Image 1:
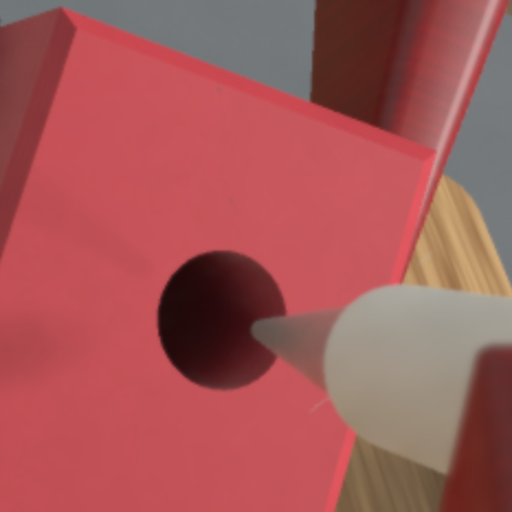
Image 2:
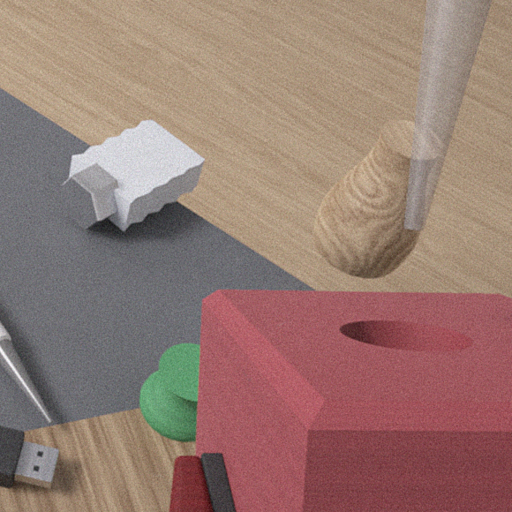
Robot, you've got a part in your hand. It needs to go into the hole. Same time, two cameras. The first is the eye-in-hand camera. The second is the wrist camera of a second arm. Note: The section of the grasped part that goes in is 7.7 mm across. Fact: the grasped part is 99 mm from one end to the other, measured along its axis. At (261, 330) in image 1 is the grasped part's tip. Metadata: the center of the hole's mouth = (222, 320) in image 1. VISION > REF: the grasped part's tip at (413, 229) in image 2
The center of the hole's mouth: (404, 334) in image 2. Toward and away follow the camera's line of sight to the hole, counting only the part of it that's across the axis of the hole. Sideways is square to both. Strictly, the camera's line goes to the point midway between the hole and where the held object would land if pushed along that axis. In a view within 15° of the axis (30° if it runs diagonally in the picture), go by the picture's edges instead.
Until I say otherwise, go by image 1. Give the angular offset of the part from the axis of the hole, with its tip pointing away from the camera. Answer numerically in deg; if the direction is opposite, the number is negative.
8
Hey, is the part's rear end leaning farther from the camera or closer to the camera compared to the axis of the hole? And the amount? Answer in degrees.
8 degrees closer
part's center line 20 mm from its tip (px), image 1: (331, 348)
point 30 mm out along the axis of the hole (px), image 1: (379, 346)
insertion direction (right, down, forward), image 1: [-0.21, 0.16, 0.97]
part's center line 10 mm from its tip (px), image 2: (436, 111)
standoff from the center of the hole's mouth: 9.1 mm
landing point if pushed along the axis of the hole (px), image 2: (404, 334)
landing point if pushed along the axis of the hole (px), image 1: (220, 323)
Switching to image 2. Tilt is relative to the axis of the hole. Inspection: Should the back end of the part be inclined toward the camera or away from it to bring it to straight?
The back end should be inclined 5° toward the camera.
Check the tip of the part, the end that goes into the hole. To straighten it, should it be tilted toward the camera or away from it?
Away from it
